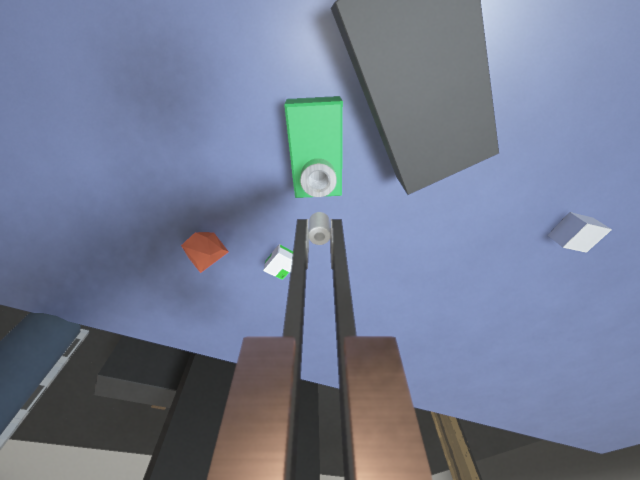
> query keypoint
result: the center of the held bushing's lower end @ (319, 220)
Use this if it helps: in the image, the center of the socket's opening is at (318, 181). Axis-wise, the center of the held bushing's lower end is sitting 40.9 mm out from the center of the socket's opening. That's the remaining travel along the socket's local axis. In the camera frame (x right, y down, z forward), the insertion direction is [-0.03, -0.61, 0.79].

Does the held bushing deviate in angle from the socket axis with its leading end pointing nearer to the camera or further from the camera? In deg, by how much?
0.1 degrees further

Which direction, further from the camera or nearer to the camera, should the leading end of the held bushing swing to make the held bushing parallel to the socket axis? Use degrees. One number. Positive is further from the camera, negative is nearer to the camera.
-0.1

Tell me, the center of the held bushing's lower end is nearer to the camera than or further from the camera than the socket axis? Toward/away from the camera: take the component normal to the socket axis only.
Further

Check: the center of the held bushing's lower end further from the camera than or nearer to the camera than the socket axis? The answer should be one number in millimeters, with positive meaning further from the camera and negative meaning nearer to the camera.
+7

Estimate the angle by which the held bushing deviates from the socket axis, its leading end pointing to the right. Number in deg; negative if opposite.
+1.6
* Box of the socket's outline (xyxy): [308, 171, 328, 190]
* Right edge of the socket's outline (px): (328, 180)
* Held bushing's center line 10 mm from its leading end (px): (319, 230)
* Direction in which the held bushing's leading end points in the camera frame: [0.00, -0.61, 0.80]
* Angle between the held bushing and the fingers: 0.0 degrees
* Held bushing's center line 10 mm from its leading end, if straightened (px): (319, 230)
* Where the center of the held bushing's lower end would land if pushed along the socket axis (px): (317, 189)
